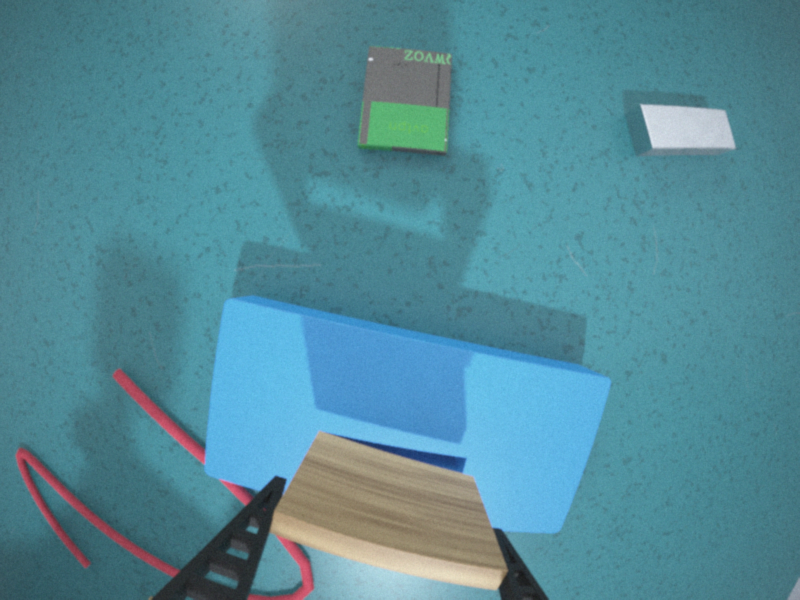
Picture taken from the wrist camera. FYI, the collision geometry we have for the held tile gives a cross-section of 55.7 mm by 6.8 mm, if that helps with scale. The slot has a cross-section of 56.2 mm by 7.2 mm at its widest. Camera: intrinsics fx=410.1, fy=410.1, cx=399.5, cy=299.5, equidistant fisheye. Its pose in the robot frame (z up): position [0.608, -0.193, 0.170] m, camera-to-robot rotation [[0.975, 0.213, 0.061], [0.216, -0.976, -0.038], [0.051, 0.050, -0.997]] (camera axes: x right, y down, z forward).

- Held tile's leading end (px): [394, 463]
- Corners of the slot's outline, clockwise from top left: [321, 431], [466, 458], [462, 474], [318, 448]
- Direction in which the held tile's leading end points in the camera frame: [0.00, -0.04, 1.00]
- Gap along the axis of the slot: 13.5 mm
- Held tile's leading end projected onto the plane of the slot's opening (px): [393, 448]
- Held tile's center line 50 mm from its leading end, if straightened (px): [402, 552]

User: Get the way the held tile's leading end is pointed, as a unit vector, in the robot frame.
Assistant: [0.06, 0.00, -1.00]

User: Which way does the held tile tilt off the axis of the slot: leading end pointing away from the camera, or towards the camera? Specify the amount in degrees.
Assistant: Away, 1°

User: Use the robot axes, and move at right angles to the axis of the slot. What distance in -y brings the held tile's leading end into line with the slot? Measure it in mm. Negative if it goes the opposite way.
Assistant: 2.7

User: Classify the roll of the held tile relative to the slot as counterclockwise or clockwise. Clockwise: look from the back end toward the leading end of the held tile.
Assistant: Clockwise

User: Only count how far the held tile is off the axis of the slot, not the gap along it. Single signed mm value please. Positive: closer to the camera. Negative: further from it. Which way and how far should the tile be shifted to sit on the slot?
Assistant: -2.8

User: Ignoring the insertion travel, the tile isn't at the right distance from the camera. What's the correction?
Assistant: Move it farther from the camera.

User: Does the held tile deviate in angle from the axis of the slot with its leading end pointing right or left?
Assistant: Right

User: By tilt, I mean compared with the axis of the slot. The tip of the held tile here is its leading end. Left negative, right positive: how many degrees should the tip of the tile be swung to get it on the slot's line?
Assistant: -3°

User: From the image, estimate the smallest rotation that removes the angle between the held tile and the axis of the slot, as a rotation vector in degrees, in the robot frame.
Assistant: [0, 3, 0]
